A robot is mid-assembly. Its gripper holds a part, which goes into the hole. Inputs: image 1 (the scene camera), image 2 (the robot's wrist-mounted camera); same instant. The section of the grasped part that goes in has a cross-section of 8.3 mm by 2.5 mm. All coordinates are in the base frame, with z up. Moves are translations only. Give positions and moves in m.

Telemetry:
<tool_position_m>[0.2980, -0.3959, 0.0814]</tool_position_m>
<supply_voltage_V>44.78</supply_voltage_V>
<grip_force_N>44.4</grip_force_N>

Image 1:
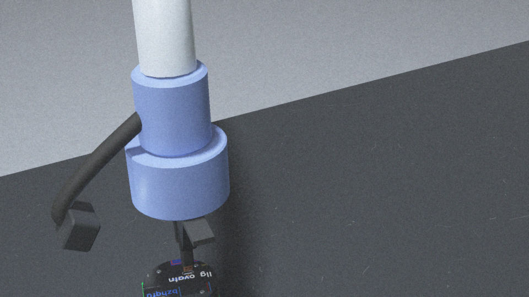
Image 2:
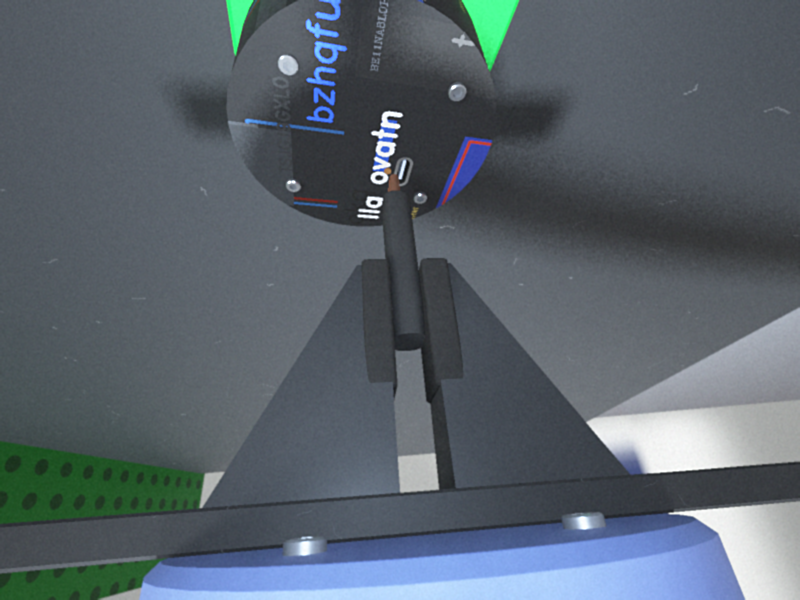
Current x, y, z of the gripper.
[0.2980, -0.3959, 0.0814]
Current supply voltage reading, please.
44.78 V
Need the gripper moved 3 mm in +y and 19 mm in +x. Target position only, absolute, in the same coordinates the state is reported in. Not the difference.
[0.3170, -0.3929, 0.0814]
